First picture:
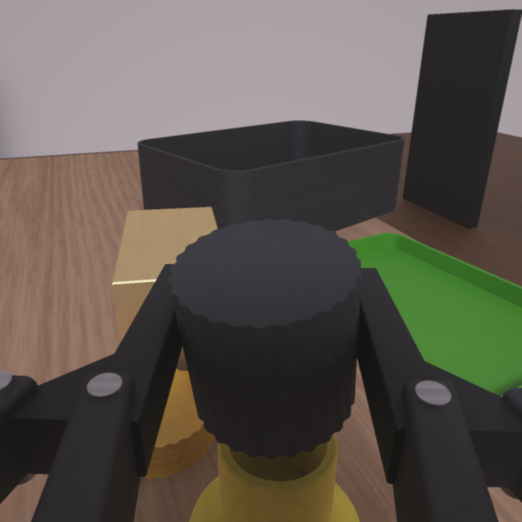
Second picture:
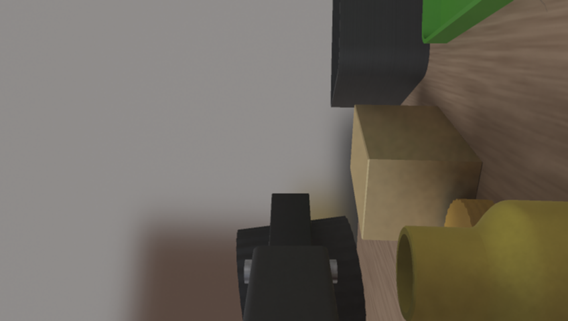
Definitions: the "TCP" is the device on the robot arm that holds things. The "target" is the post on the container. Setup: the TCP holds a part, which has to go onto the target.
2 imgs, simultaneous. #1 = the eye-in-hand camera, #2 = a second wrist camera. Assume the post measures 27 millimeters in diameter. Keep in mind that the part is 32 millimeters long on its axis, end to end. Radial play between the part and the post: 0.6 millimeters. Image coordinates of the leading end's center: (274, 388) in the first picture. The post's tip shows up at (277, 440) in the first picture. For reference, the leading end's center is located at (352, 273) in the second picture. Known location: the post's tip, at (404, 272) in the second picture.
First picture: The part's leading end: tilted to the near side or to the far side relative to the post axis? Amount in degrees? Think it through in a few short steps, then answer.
Leading end at (274, 388)
30 mm back along its center line: (264, 271)
If it were straight, that would be at (277, 259)
The difference has a component of 10.7 px to the near side
At about 2.33 px/mm, that's 10.7 / 2.33 = 4.6 mm
Its tail end leans asin(4.6 / 30) = 9° that way, so its leading end points to the far side
Final answer: Far side, 9°

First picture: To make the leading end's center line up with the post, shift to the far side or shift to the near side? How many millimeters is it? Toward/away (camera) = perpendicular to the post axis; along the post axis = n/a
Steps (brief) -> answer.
The first picture: leading end at (274, 388), post at (277, 440)
The second picture: leading end at (352, 273), post at (404, 272)
Let g be the gap along the axis, d the offset away from the first picture's camera, and s the offset to the right in the first picture
s ≈ -1.1 mm
In the first picture it looks 10.3 mm out along the axis: 0.71 g + 0.71 d = 10.3
In the second picture it looks 14.5 mm out along the axis: 0.98 g + 0.13 d - 0.15 s = 14.5
Solving: g = 14.6 mm, d = -0.1 mm
Final answer: Far side, 0.1 mm

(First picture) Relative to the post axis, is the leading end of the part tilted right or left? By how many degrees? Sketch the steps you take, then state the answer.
Leading end at (274, 388)
30 mm back along its center line: (264, 271)
If it were straight, that would be at (277, 259)
The difference has a component of 12.2 px left
At about 5.49 px/mm, that's 12.2 / 5.49 = 2.2 mm
Its tail end leans asin(2.2 / 30) = 4° that way, so its leading end points right
Final answer: Right, 4°

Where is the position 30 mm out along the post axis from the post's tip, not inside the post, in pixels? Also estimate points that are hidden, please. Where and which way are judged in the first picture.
(281, 326)

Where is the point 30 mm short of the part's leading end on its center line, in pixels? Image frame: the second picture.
(250, 286)

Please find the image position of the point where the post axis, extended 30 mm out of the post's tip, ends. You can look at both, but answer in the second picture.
(300, 268)

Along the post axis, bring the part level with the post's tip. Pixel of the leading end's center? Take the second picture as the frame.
(403, 275)

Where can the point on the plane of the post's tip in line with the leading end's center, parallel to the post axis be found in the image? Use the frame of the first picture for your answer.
(272, 440)

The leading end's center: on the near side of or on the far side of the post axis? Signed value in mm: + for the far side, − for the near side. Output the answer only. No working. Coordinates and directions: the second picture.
0.8

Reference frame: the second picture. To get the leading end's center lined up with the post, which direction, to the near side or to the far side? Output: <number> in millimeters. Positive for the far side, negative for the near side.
-0.8
